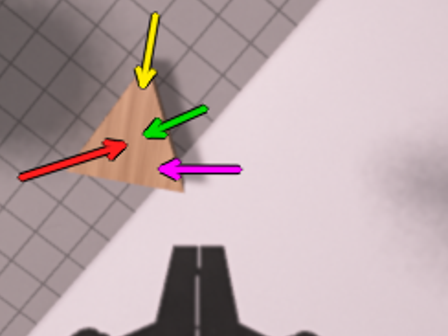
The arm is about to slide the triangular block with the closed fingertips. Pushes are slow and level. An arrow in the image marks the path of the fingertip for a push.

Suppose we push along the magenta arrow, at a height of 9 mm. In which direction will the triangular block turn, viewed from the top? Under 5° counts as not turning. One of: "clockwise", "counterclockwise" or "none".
clockwise
